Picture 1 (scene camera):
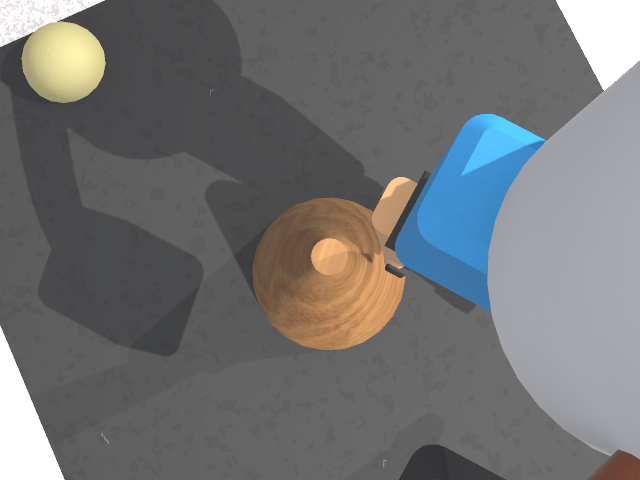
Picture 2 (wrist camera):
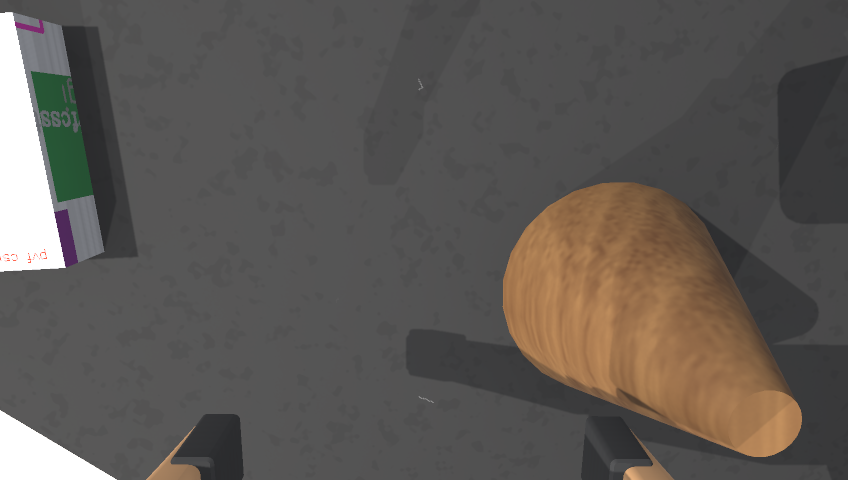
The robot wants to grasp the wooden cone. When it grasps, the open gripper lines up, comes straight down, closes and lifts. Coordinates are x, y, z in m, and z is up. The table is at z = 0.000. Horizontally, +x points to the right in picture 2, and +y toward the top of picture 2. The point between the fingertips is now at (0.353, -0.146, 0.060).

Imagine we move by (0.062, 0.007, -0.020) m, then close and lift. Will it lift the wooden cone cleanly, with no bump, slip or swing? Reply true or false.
true
